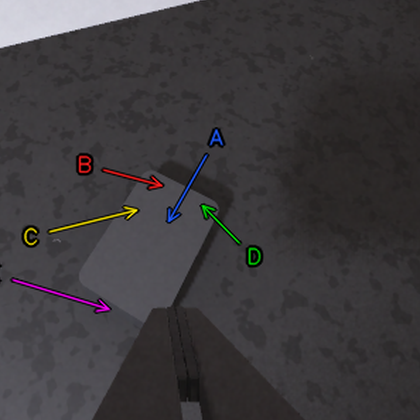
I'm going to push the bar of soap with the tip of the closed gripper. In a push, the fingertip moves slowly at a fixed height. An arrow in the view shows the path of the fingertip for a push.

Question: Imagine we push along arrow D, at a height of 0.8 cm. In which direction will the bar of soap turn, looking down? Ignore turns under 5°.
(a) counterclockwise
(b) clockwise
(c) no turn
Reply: a
